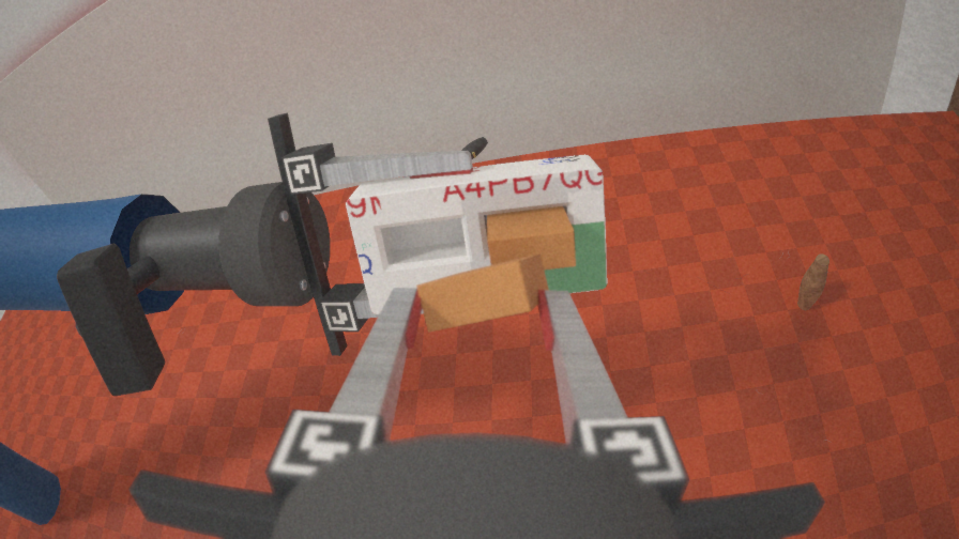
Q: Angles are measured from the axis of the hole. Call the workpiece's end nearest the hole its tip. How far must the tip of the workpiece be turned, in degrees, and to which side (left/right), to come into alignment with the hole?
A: 16 degrees, left
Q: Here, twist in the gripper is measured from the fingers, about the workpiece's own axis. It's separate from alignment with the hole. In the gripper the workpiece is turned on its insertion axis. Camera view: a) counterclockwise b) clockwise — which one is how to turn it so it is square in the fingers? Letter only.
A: b
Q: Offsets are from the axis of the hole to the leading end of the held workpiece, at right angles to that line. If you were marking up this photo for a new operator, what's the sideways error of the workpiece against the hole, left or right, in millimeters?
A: Right, 30.2 mm
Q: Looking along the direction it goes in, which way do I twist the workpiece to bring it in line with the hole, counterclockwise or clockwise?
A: Twist it 9° clockwise.
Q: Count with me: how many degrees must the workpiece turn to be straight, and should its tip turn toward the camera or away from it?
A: 19 degrees, toward the camera.
